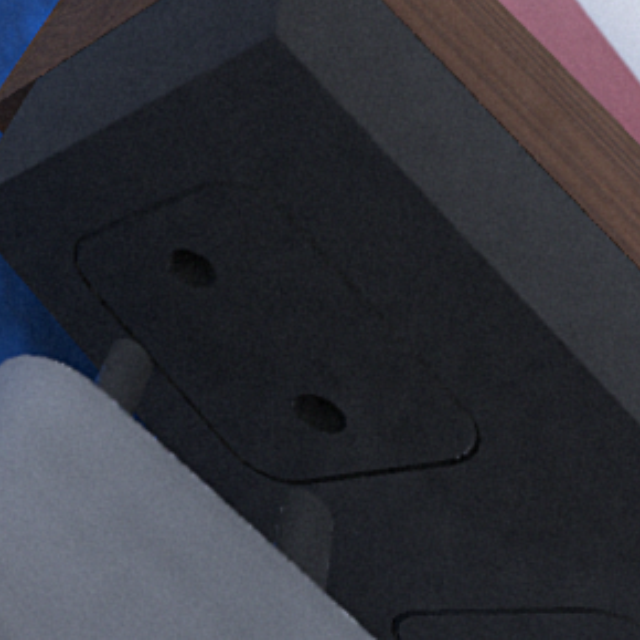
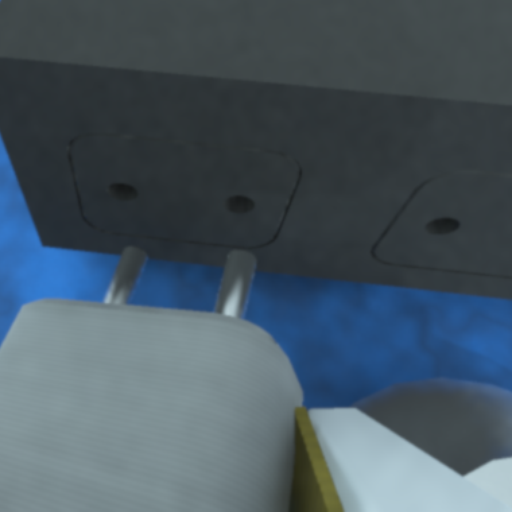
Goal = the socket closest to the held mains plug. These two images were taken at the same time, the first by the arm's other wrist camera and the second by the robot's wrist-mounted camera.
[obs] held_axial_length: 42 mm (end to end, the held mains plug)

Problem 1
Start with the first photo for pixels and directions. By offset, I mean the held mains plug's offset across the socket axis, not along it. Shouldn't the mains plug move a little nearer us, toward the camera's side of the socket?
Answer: Yes

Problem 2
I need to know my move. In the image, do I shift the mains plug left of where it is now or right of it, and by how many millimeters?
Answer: Right of it, 2 mm

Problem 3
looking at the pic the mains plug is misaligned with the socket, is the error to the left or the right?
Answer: to the left

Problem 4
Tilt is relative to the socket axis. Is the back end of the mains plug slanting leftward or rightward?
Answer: It slants leftward.

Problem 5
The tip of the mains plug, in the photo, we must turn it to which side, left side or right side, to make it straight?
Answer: left

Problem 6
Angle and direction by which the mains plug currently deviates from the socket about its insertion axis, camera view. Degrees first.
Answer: 24° counterclockwise

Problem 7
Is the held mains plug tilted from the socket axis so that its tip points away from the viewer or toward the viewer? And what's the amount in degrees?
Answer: away, 10°

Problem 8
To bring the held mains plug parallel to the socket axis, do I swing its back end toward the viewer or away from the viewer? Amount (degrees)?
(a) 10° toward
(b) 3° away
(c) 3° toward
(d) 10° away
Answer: d
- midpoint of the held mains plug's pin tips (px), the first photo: (216, 426)
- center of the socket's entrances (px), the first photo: (254, 340)
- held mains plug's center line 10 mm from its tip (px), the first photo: (189, 514)
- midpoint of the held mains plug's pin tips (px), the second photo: (187, 253)
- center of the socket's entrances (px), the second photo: (180, 198)
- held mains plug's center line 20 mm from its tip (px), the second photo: (148, 372)
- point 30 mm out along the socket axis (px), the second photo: (156, 392)
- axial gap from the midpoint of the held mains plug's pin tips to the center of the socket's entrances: 7 mm
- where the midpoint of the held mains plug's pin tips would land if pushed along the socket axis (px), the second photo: (190, 218)
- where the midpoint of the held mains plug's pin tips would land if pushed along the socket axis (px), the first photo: (226, 366)

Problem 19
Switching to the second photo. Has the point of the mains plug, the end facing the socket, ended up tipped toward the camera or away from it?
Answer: Away from it
